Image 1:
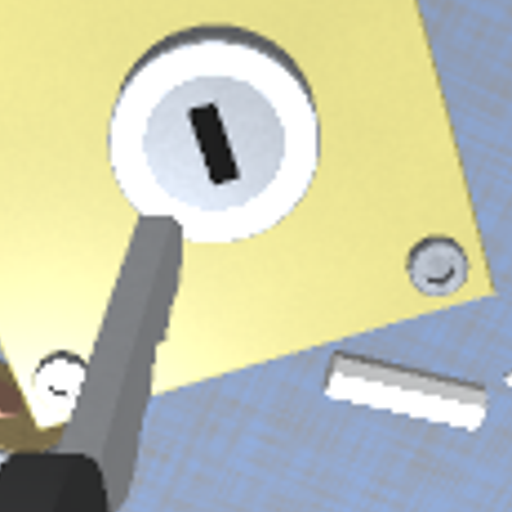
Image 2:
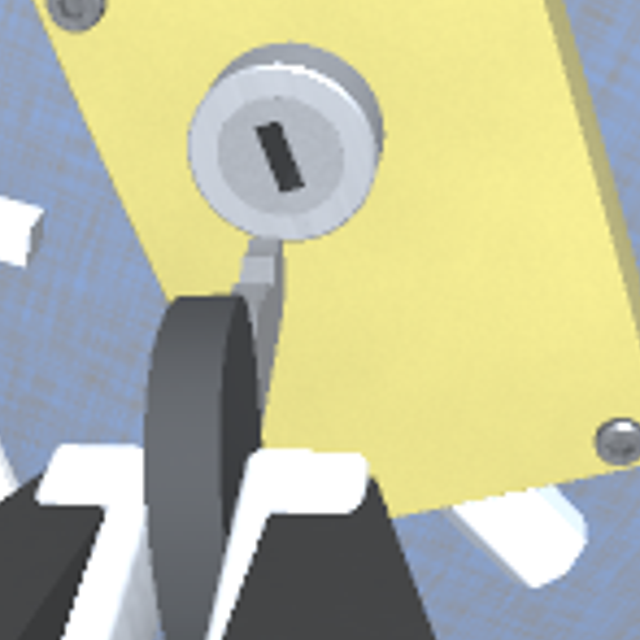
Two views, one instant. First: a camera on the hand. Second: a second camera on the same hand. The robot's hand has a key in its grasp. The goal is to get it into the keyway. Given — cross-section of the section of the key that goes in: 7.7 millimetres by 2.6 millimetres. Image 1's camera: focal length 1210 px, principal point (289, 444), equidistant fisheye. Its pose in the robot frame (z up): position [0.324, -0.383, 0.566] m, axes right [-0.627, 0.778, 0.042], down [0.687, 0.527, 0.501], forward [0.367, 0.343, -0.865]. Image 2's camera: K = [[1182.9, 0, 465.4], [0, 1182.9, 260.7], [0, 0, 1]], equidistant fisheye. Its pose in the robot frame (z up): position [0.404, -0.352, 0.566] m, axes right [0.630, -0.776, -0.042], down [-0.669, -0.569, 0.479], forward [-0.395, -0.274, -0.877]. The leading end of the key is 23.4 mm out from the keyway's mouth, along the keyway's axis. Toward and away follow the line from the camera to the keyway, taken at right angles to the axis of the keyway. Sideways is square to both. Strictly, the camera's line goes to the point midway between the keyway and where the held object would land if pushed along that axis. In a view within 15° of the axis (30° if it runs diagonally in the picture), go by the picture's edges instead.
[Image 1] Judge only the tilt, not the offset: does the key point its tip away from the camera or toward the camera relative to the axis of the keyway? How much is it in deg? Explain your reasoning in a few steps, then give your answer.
If it were straight, the key would be seen about 21° from end-on
It's seen about 33° from end-on
Its back end leans 33 - 21 = 12° away from the camera, so its tip points toward the camera
So: toward, 12°

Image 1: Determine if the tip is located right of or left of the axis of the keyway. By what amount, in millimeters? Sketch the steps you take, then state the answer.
Tip at (166, 238), keyway at (214, 144)
Gap along the axis ≈ 23.4 mm
Pushed straight in, it lands at (178, 153)
Its miss has a component of 34.0 px left
Scale that way ≈ 10.41 px/mm
Offset = 34.0 / 10.41 = 3.3 mm
So: left, 3.3 mm

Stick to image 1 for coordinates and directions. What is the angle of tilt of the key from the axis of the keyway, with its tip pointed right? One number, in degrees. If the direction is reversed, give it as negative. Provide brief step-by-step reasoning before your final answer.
Tip at (166, 238)
20 mm back along its center line: (117, 399)
If it were straight, that would be at (150, 349)
The difference has a component of 29.6 px left
At about 15.5 px/mm, that's 29.6 / 15.5 = 1.9 mm
Its back end leans asin(1.9 / 20) = 5° that way, so its tip points right
So: +5

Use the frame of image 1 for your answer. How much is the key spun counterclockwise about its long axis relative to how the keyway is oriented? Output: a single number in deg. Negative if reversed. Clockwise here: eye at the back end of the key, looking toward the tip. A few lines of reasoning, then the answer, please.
Across its tip, its midline runs from (149, 237) to (182, 238)
Matched to the keyway, that would run from (150, 242) to (181, 234)
So it's rolled about 17° clockwise
So: -17

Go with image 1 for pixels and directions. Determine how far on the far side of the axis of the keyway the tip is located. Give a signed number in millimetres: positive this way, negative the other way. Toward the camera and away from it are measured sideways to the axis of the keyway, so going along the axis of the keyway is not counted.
+1.3

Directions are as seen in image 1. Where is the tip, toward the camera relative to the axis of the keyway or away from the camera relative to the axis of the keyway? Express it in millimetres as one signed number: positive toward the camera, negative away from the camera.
-1.3
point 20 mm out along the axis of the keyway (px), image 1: (210, 212)
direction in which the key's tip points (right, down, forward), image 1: [0.08, -0.65, 0.75]
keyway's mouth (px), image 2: (279, 157)
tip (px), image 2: (269, 256)
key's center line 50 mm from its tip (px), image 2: (193, 569)
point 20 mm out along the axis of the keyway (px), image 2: (240, 246)
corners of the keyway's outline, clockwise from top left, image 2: (254, 127), (279, 120), (305, 186), (280, 193)
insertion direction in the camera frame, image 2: [0.04, -0.48, 0.88]
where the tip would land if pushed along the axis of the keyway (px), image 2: (311, 150)

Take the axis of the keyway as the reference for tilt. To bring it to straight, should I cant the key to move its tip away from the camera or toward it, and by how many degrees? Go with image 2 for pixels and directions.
Tip toward the camera, 13°

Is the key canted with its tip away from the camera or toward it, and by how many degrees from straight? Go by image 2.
Tip away from the camera, 13°
